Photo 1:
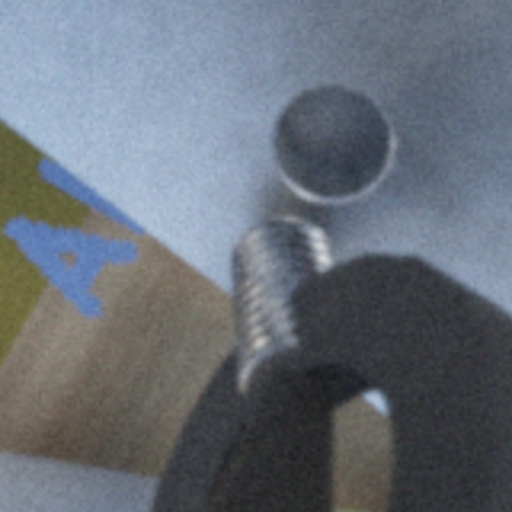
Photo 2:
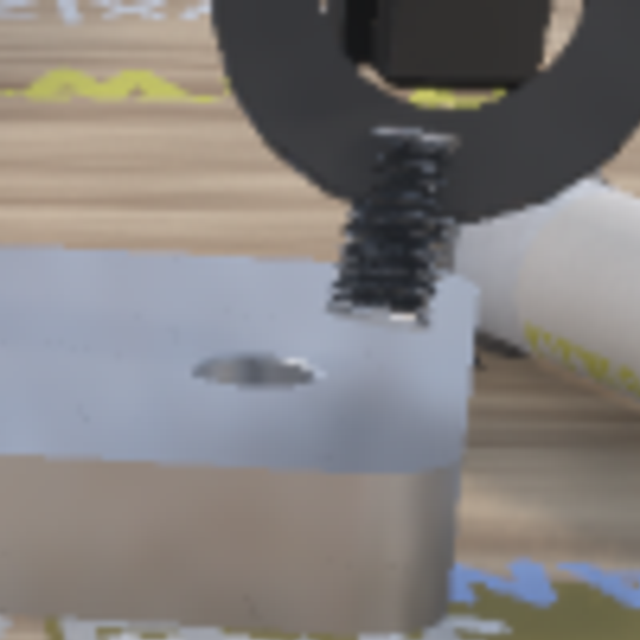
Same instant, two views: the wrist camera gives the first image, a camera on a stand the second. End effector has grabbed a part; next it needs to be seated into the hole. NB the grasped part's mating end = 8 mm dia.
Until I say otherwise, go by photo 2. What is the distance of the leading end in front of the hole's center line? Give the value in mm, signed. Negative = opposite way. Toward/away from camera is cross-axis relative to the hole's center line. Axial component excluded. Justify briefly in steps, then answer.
Photo 2: leading end at (376, 321), hole at (255, 370)
Photo 1: leading end at (280, 254), hole at (332, 145)
Let g be the gap along the axis, d the offset away from photo 2's camera, and s the offset to the right in photo 2
s ≈ 8.2 mm
In photo 2 it looks 3.9 mm out along the axis: 0.97 g + 0.23 d = 3.9
In photo 1 it looks -2.9 mm across the axis (right is positive): 0.84 d - 0.54 s = -2.9
Solving: g = 3.6 mm, d = 1.8 mm
=> -1.8

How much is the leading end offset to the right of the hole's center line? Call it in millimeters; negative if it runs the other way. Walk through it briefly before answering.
Leading end at (376, 321), hole at (255, 370)
Gap along the axis ≈ 3.5 mm
Pushed straight in, it lands at (372, 370)
Its miss has a component of 116.6 px to the right
Scale that way ≈ 14.27 px/mm
Offset = 116.6 / 14.27 = 8.2 mm
=> 8.2

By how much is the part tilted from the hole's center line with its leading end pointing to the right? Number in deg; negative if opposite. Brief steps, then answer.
Leading end at (376, 321)
10 mm back along its center line: (408, 180)
If it were straight, that would be at (388, 180)
The difference has a component of 19.7 px to the right
At about 14.43 px/mm, that's 19.7 / 14.43 = 1.4 mm
Its tail end leans asin(1.4 / 10) = 8° that way, so its leading end points to the left
=> -8

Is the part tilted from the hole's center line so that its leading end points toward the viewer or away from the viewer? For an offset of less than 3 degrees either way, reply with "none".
toward

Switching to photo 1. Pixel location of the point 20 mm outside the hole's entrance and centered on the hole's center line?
(318, 252)

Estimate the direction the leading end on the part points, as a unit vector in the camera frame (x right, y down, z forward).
[-0.11, -0.73, 0.68]

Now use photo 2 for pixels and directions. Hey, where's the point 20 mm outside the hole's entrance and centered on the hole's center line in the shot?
(277, 88)

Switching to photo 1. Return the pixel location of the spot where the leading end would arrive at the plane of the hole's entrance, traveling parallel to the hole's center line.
(284, 236)
